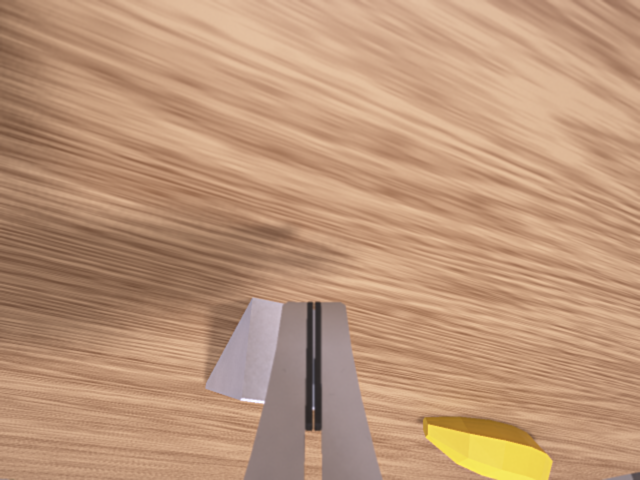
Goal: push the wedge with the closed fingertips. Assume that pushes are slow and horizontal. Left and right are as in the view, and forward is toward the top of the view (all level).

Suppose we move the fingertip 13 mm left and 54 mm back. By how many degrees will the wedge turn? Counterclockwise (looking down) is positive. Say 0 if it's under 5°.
0

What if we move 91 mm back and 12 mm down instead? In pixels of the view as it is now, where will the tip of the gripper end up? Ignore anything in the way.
[316, 389]

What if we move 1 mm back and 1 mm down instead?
[314, 304]
